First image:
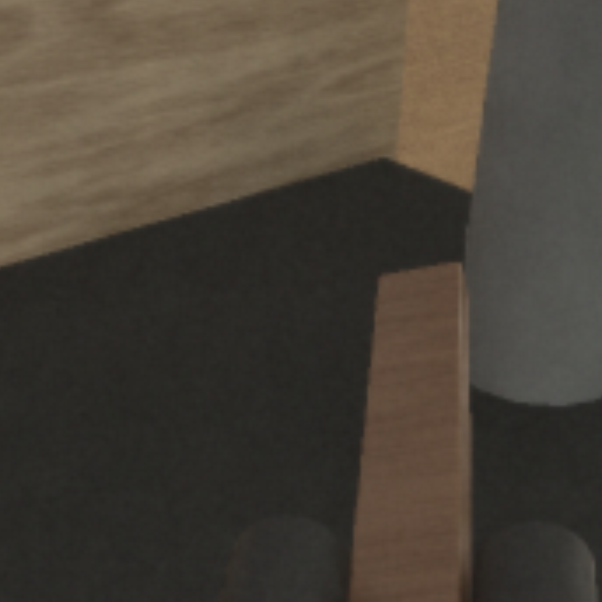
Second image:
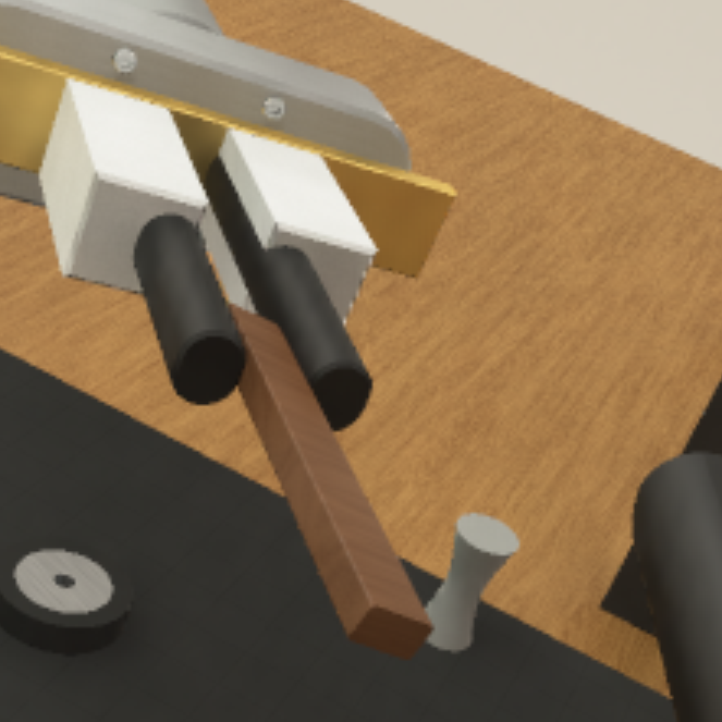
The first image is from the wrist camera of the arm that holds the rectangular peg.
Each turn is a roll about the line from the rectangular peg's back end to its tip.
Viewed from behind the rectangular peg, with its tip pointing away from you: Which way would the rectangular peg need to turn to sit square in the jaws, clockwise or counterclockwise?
Clockwise

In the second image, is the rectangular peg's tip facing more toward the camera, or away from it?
Toward
